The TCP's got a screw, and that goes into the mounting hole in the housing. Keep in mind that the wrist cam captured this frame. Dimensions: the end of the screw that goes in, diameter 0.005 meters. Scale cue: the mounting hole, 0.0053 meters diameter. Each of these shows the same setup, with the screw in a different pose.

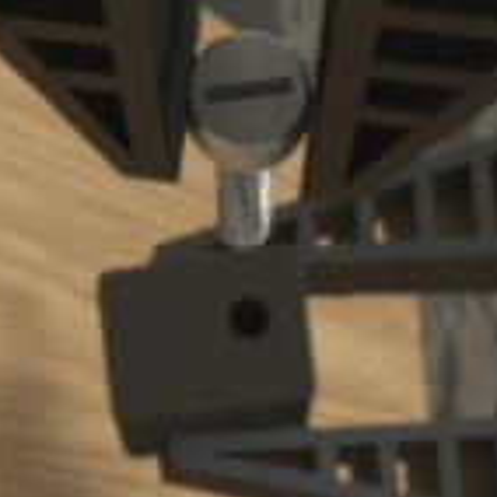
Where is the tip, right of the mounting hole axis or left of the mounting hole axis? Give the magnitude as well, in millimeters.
left, 1.3 mm
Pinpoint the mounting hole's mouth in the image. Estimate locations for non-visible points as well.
(248, 317)

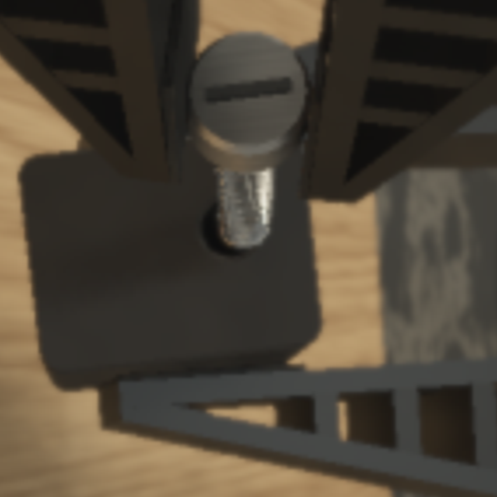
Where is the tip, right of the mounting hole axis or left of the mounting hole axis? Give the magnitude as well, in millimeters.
right, 1.2 mm
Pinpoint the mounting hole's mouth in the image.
(229, 227)

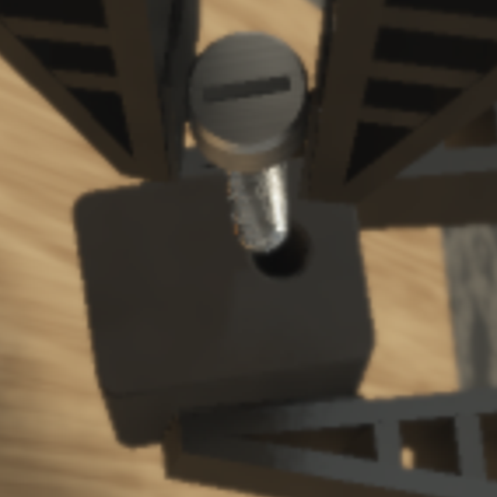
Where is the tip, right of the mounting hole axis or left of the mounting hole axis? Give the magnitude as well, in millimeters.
left, 2.0 mm
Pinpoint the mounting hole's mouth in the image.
(279, 249)

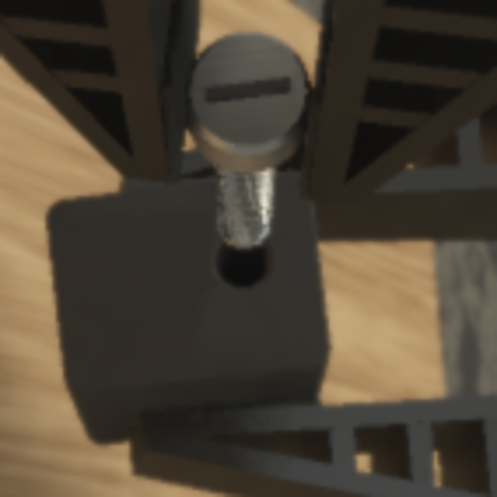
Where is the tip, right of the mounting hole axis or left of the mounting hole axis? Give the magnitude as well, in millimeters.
0.0 mm
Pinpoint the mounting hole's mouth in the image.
(242, 260)

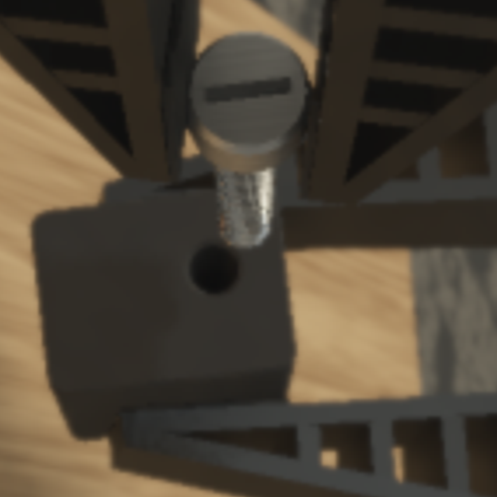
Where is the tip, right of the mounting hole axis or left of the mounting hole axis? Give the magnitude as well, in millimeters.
right, 2.8 mm
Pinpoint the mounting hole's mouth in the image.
(213, 268)

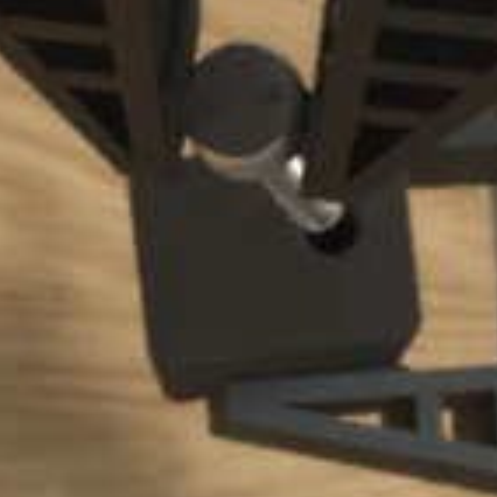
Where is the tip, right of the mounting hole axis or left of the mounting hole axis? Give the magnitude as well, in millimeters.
left, 1.7 mm
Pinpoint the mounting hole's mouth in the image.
(330, 227)

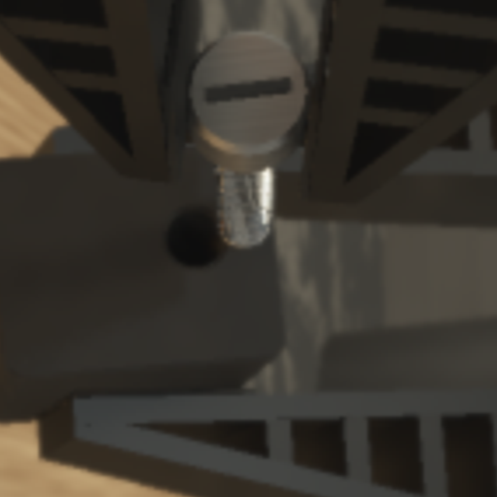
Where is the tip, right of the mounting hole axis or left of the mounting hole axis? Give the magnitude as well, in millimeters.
right, 4.4 mm
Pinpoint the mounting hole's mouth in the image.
(195, 238)

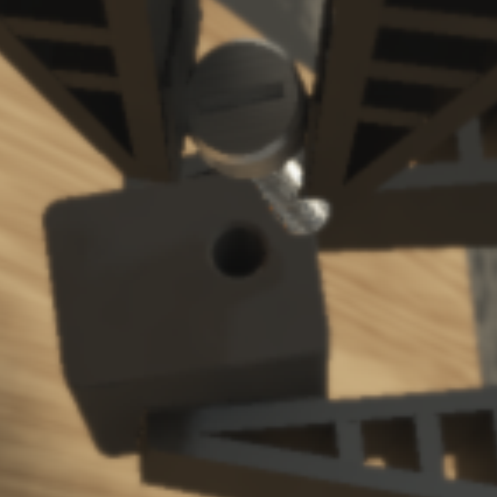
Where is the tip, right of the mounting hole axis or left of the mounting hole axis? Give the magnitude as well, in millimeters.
right, 6.3 mm
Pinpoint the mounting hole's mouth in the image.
(238, 250)
